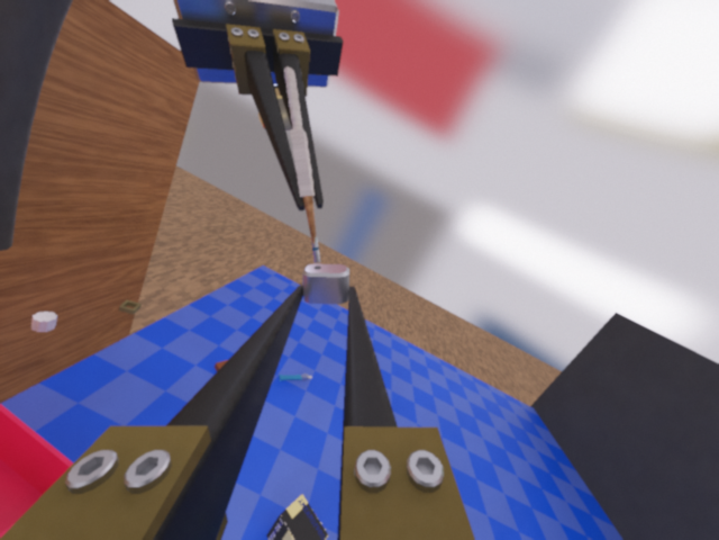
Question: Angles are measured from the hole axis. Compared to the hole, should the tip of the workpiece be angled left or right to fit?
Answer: Left.
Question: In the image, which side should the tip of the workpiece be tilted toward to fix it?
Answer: Left
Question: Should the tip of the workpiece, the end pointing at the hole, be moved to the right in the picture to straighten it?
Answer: No
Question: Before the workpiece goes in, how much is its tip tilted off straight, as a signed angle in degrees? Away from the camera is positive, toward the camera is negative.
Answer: -7°
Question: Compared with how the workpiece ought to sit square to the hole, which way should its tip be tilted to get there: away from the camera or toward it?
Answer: Away from the camera
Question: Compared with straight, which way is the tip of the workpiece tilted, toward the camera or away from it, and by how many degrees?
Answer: Toward the camera, 7°
